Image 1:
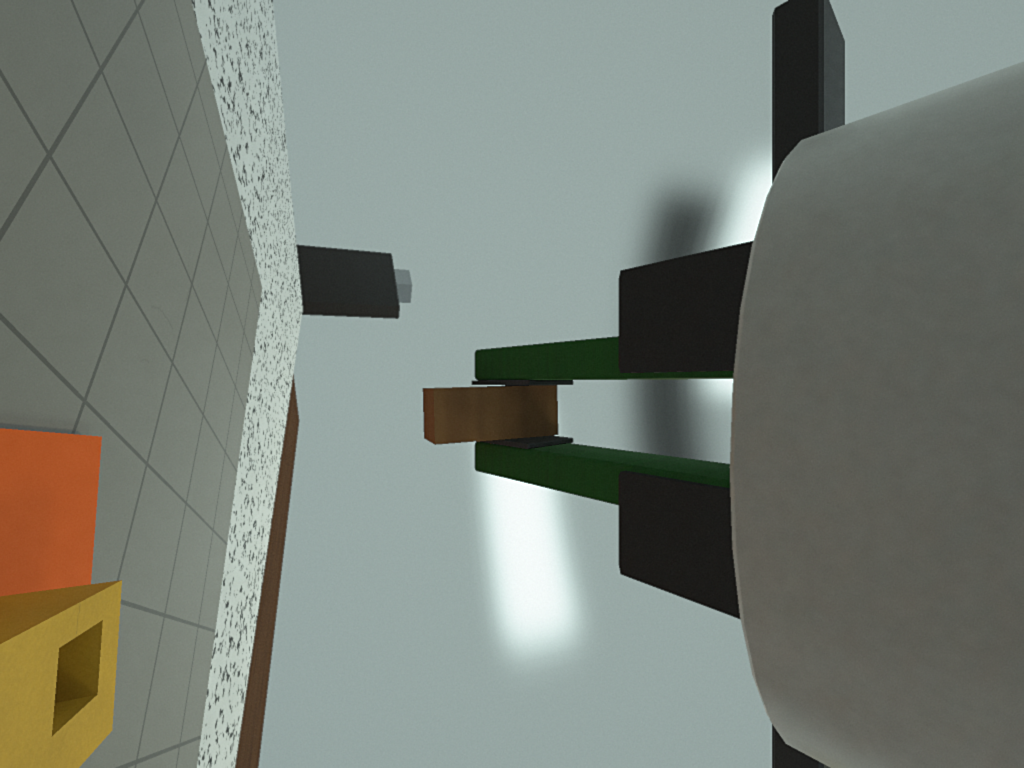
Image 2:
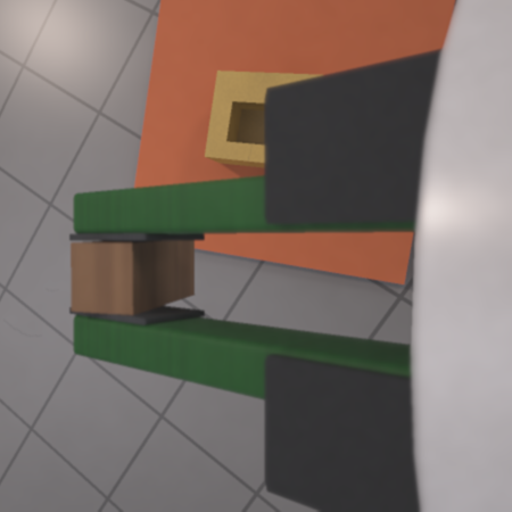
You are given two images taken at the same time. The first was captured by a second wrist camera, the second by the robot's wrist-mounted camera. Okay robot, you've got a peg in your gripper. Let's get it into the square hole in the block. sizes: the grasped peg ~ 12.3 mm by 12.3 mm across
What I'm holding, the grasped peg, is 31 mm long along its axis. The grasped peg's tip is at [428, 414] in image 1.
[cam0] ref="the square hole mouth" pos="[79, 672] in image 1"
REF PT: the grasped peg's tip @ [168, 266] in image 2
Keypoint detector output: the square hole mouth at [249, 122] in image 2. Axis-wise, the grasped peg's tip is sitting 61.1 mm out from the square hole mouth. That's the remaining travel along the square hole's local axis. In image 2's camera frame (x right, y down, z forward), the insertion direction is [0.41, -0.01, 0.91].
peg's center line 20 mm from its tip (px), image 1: [508, 410]
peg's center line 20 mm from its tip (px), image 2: [128, 273]
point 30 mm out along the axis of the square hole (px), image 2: [225, 103]
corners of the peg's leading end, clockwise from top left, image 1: [422, 388], [433, 388], [434, 444], [423, 438]
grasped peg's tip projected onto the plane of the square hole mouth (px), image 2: [233, 256]

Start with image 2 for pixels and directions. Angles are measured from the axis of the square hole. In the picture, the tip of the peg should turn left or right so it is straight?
left

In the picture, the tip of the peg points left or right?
right

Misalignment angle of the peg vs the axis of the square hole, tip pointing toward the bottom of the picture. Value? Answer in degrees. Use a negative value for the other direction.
-1
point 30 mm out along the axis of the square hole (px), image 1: [275, 636]
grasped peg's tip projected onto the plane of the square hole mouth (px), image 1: [93, 426]

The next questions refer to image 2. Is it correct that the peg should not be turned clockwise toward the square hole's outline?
No

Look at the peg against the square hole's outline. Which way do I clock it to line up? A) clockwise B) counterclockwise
A

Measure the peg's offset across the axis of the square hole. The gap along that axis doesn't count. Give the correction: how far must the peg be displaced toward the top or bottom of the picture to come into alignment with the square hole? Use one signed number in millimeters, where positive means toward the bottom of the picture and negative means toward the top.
-42.1 mm

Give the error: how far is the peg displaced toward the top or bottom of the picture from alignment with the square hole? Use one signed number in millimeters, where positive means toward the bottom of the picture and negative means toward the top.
+42.1 mm

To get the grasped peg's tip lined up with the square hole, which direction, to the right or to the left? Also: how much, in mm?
4.9 mm right

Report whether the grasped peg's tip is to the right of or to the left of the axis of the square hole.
left
